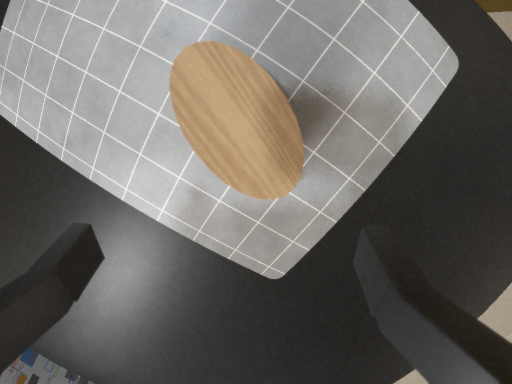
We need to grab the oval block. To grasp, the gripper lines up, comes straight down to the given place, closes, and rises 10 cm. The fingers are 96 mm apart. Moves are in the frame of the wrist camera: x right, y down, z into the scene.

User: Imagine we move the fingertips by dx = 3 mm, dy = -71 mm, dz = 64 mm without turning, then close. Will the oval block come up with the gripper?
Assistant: Yes

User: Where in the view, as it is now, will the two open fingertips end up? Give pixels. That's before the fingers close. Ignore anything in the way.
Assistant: (163, 110) and (318, 105)

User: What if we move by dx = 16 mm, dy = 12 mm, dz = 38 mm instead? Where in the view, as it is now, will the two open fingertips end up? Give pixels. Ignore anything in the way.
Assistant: (168, 253) and (357, 252)

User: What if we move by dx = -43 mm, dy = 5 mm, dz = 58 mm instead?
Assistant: (95, 228) and (240, 233)
